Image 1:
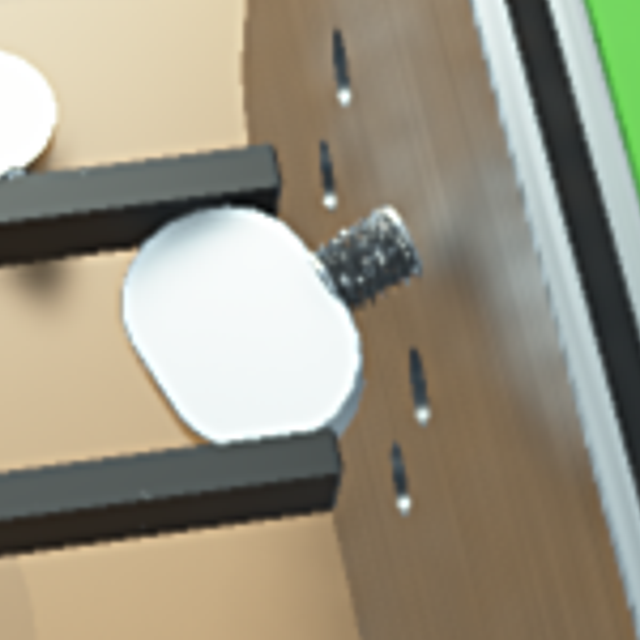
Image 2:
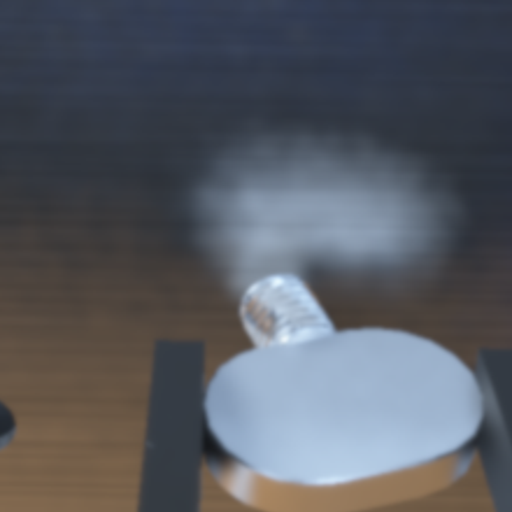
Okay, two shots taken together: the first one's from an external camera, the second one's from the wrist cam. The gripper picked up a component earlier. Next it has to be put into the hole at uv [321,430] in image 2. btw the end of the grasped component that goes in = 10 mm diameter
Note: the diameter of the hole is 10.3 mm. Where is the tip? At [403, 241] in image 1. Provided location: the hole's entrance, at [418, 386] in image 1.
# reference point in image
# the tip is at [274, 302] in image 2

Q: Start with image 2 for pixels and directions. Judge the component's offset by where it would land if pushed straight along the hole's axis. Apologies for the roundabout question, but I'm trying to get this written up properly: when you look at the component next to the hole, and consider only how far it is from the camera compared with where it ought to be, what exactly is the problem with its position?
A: It's too close to the camera
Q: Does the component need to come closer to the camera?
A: No.
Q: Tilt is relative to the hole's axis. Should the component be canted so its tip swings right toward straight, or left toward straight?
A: Right
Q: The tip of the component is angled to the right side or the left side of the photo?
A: It is angled to the left side.
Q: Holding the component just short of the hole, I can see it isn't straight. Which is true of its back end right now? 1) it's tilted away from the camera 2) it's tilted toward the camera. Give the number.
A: 1
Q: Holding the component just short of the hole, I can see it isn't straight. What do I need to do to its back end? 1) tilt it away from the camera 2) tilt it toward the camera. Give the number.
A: 2
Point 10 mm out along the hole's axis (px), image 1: [342, 399]
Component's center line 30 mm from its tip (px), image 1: [192, 368]
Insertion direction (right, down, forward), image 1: [0.98, -0.17, 0.04]
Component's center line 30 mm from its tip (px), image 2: [365, 458]
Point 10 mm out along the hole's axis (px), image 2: [326, 471]
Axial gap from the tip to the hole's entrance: 2.4 mm
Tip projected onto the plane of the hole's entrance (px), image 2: [273, 293]
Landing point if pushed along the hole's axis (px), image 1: [423, 237]
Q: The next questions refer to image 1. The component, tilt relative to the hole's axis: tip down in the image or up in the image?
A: Up
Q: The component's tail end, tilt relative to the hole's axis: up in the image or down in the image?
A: Down
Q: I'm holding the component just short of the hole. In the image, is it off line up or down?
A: up
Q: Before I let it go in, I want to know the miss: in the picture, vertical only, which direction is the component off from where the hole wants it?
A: Up
